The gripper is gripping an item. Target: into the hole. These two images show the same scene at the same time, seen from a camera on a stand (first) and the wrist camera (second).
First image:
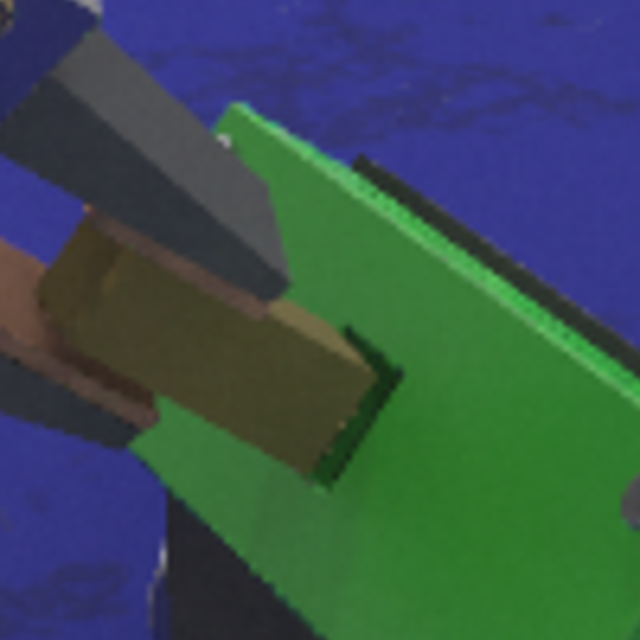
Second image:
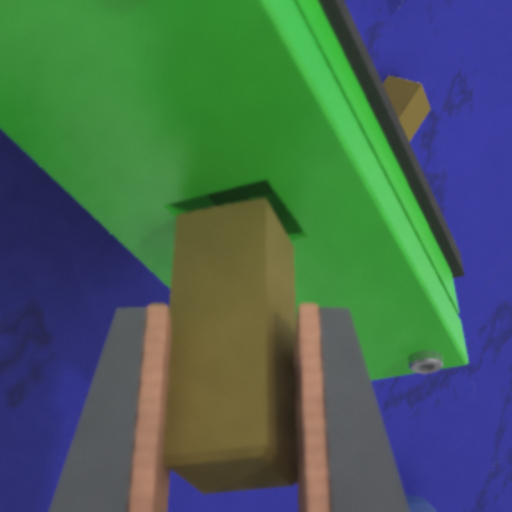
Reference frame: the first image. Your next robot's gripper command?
Twist the item 4.7° anticlockwise, as seen from its tail end. Then push it straight in.
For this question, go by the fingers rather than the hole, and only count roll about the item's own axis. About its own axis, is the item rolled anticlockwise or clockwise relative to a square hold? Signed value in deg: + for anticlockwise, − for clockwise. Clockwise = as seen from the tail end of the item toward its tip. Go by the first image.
18.9
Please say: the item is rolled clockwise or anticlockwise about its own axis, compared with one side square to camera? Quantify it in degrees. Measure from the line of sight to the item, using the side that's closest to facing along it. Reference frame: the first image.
Clockwise, 10.7°
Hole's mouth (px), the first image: [334, 409]
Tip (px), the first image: [325, 403]
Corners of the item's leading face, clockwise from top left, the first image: [336, 339], [375, 382], [315, 469], [277, 424]
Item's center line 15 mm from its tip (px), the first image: [190, 327]
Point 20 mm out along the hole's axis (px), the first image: [153, 305]
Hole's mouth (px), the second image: [238, 221]
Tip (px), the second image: [236, 225]
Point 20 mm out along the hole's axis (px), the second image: [235, 395]
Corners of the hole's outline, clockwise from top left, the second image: [169, 206], [265, 182], [303, 235], [214, 255]
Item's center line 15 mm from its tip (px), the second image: [234, 352]
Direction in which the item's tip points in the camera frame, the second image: [0.01, -0.74, 0.67]
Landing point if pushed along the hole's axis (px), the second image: [236, 220]
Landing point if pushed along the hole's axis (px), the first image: [332, 407]
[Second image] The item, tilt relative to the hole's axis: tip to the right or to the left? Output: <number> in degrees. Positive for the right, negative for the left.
0.3
